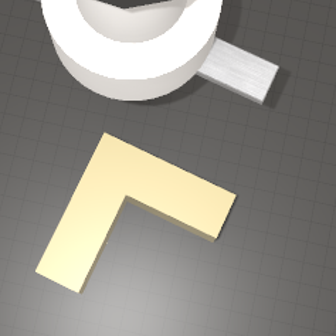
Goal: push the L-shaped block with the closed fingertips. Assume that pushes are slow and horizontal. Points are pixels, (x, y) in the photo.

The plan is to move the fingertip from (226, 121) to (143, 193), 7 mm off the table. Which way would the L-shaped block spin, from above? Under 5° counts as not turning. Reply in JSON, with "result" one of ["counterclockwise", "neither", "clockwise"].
{"result": "neither"}
